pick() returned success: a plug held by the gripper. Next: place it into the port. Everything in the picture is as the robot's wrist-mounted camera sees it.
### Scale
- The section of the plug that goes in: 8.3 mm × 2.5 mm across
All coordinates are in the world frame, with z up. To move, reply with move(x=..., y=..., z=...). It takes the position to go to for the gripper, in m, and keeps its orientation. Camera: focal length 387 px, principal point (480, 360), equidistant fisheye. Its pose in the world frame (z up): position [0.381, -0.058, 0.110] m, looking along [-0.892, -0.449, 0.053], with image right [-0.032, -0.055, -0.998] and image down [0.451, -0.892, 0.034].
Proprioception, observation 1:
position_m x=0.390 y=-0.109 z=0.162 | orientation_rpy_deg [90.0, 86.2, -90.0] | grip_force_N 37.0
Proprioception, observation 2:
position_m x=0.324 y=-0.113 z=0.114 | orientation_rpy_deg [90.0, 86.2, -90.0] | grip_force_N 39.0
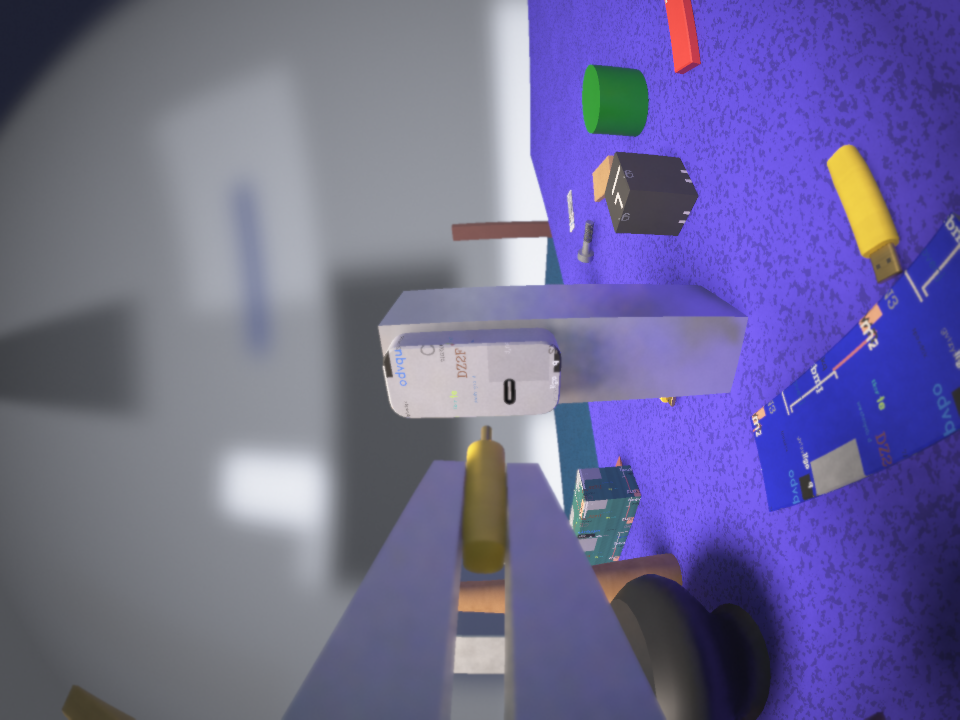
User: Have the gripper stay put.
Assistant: move(x=0.324, y=-0.113, z=0.114)
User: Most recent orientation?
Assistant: [90.0, 86.2, -90.0]
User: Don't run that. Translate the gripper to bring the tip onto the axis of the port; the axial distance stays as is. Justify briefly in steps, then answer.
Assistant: Now at x=0.324 y=-0.113 z=0.114
Move by x=0.000 y=-0.008 z=-0.006
x: 0.324 + 0.000 = 0.324
y: -0.113 - 0.008 = -0.121
z: 0.114 - 0.006 = 0.108
Answer: move(x=0.324, y=-0.121, z=0.108)
